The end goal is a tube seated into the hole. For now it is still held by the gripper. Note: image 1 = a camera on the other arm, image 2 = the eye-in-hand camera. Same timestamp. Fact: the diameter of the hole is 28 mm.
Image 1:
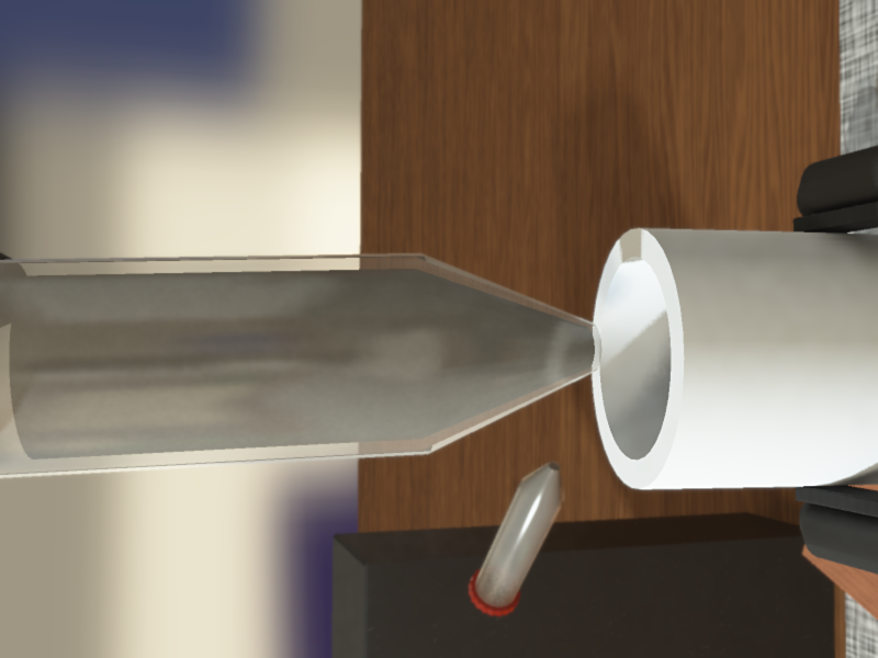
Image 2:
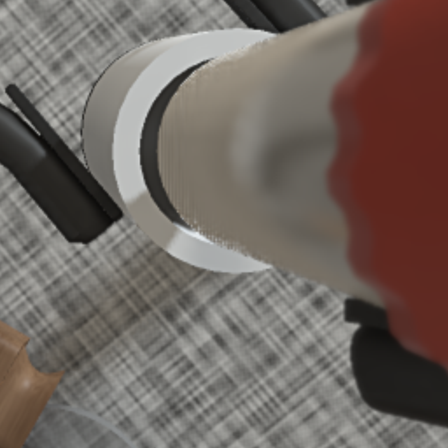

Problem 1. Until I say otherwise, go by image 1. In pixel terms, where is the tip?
(593, 347)
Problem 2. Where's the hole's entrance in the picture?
(631, 358)
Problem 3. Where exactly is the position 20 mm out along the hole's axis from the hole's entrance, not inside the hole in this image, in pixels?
(489, 357)
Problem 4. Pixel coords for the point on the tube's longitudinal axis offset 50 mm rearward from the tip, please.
(214, 360)
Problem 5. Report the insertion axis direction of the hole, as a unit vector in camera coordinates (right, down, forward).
[0.99, 0.01, 0.15]
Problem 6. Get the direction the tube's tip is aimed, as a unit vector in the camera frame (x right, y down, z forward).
[0.98, -0.03, 0.18]
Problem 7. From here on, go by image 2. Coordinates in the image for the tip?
(228, 150)
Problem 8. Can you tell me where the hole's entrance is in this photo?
(236, 151)
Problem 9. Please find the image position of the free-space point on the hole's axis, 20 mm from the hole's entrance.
(263, 159)
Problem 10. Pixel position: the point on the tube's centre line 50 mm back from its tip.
(311, 151)
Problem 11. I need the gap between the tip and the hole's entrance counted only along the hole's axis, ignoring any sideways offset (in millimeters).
6 mm
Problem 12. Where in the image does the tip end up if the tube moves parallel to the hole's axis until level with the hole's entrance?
(221, 148)
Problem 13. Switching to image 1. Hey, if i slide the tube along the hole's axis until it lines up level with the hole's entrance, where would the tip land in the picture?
(635, 347)
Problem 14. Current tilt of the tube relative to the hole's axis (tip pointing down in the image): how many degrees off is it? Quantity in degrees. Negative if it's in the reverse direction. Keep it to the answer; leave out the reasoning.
-2
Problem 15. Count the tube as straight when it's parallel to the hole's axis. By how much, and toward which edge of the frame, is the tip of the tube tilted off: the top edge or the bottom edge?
2° toward the top edge
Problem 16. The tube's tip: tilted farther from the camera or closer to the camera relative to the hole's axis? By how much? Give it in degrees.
Farther, 2 degrees
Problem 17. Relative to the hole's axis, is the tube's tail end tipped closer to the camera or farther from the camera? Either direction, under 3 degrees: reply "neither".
neither
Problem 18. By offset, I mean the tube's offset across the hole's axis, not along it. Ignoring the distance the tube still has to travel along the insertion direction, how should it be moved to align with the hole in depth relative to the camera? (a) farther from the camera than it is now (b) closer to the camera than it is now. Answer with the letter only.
a
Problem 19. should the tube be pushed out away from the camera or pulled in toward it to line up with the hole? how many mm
pushed out away from the camera, 2 mm
